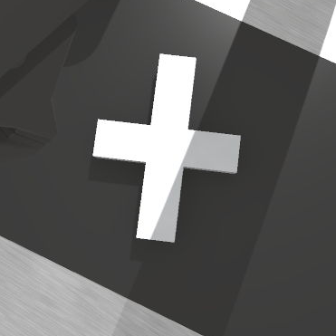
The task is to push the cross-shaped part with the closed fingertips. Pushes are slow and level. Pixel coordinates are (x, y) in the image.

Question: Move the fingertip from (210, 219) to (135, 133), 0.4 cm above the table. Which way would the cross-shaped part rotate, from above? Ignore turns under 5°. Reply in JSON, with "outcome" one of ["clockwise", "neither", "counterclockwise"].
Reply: {"outcome": "clockwise"}
